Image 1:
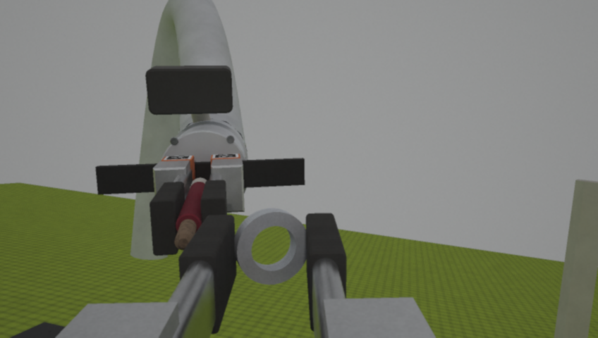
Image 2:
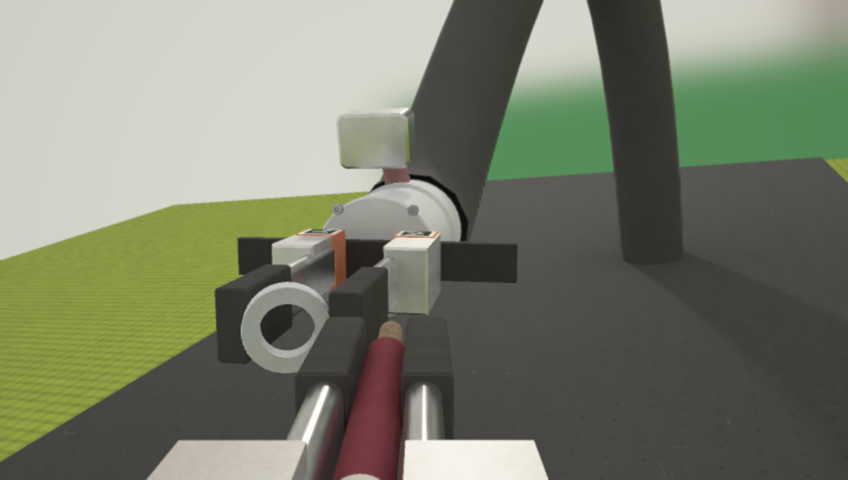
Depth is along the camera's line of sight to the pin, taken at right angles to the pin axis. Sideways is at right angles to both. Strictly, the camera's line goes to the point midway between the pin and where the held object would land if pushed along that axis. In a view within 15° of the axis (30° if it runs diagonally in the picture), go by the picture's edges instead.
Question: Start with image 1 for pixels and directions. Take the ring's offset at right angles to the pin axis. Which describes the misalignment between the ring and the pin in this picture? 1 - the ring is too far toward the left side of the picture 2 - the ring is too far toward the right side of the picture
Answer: 2
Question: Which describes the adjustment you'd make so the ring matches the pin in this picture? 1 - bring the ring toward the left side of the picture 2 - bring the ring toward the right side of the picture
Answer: 1
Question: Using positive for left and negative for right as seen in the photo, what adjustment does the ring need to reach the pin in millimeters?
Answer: +28.5 mm
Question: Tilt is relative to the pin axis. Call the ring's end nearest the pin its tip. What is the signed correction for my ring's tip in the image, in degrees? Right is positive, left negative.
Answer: 11°
